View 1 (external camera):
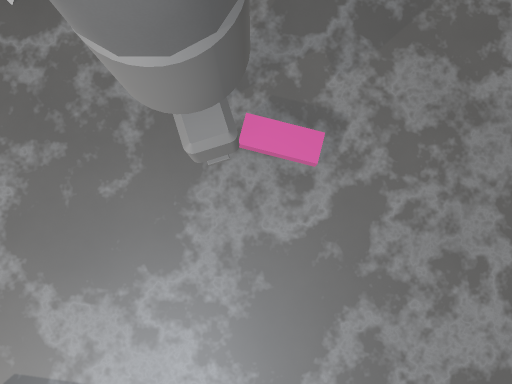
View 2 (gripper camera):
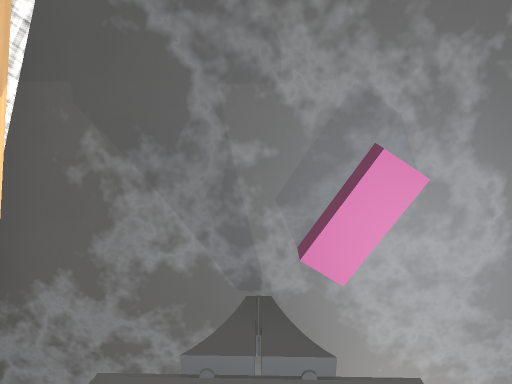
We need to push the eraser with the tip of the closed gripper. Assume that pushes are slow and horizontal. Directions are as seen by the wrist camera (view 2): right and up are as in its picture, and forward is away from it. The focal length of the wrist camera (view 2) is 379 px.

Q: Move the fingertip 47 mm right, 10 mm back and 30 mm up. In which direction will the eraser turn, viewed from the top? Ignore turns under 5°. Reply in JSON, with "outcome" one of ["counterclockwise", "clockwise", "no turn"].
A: {"outcome": "counterclockwise"}

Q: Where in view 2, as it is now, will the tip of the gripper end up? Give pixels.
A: (360, 246)

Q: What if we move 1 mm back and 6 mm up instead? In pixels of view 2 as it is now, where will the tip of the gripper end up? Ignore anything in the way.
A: (258, 293)

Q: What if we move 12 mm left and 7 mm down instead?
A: (234, 319)

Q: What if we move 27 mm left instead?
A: (203, 304)

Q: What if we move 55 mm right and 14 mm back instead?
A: (381, 313)
